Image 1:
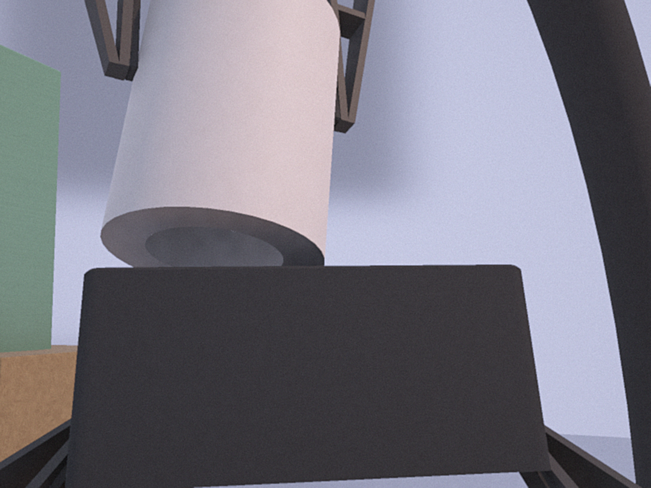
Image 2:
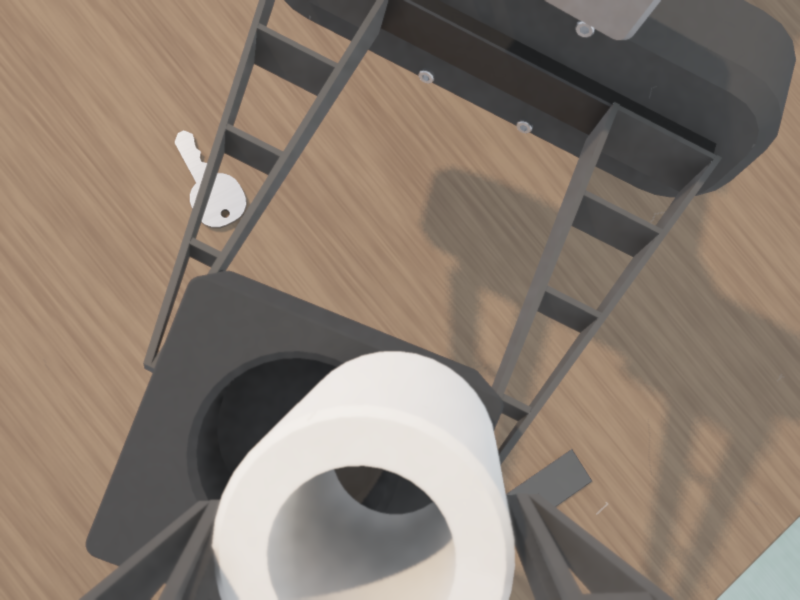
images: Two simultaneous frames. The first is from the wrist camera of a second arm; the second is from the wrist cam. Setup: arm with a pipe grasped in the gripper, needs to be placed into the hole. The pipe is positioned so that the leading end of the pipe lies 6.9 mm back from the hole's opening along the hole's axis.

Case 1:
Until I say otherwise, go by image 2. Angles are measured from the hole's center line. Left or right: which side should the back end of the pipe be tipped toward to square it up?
Right
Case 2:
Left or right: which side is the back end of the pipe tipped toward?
Left
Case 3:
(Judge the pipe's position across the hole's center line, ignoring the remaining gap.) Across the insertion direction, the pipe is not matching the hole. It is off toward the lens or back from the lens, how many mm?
Toward the lens, 4.7 mm.
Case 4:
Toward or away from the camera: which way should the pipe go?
Away from the camera
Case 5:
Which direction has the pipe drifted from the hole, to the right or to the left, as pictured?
It has drifted to the right.
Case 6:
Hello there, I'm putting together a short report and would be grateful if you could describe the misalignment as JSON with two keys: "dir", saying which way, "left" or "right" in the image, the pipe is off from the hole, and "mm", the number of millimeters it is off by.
{"dir": "right", "mm": 17.9}
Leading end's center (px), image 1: (215, 254)
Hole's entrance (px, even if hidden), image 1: (308, 307)
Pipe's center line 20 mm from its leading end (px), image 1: (229, 150)
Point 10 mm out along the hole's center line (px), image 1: (306, 254)
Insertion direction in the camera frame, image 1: [0.04, 0.94, -0.33]
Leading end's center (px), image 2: (393, 452)
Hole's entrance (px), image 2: (294, 457)
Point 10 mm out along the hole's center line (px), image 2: (289, 472)
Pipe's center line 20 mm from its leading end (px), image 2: (383, 487)
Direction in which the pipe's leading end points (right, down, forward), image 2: [0.07, -0.07, 1.00]
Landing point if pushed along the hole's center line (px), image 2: (392, 443)
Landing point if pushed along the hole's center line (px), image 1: (214, 294)
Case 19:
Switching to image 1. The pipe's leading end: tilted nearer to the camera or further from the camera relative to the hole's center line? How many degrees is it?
2.6 degrees nearer
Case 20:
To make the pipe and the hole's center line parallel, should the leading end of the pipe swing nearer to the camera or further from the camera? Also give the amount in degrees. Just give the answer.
2.6 degrees further
